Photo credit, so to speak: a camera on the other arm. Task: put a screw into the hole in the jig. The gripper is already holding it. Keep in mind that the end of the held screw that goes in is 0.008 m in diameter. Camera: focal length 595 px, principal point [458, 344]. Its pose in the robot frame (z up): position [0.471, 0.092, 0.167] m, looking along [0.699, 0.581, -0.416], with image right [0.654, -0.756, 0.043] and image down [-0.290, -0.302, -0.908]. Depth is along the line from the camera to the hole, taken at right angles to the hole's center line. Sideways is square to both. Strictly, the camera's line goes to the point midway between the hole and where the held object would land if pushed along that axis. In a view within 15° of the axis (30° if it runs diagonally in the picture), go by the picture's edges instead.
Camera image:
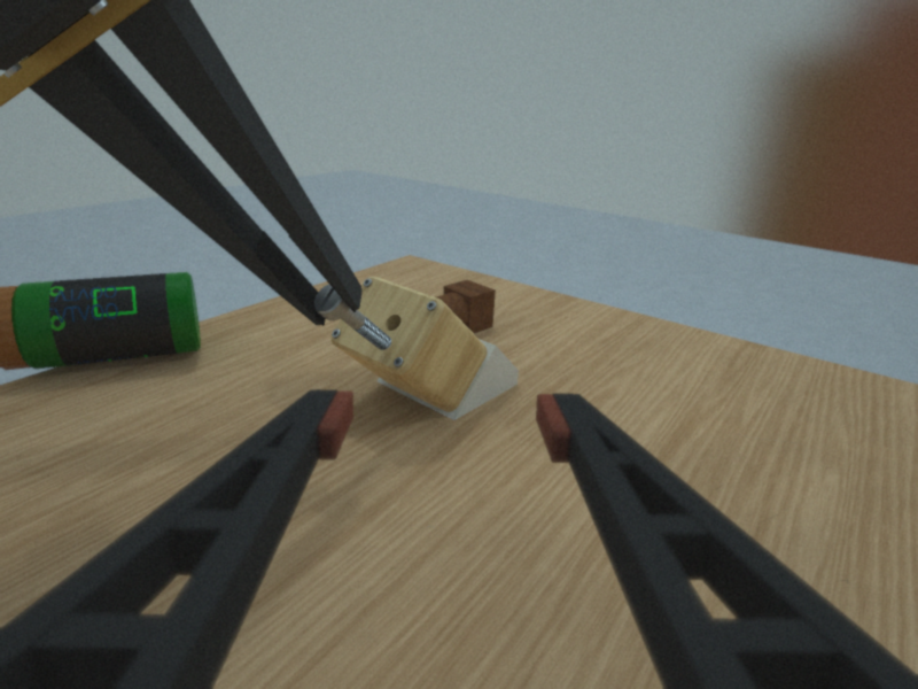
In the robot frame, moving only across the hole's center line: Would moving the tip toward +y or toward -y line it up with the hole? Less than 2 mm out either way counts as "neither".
+y
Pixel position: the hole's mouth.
[393, 322]
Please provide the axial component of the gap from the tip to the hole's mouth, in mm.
3 mm
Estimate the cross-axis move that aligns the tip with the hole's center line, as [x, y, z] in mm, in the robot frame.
[8.1, 5.2, 8.4]
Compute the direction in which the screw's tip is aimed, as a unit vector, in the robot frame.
[0.71, -0.02, -0.70]
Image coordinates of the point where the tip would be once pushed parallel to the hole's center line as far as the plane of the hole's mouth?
[388, 346]
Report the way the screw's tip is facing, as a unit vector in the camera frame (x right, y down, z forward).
[0.45, 0.44, 0.78]
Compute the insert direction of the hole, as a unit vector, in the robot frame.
[0.72, 0.00, -0.70]
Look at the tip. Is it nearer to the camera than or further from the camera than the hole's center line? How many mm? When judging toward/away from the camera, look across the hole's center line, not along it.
nearer, 8 mm
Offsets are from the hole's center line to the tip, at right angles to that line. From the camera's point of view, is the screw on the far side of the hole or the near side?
The near side
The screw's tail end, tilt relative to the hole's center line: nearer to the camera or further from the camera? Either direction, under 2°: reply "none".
none
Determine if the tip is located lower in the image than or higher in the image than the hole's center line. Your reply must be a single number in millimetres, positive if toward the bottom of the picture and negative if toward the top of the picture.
+10
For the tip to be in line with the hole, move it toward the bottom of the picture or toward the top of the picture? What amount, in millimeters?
up, 10 mm
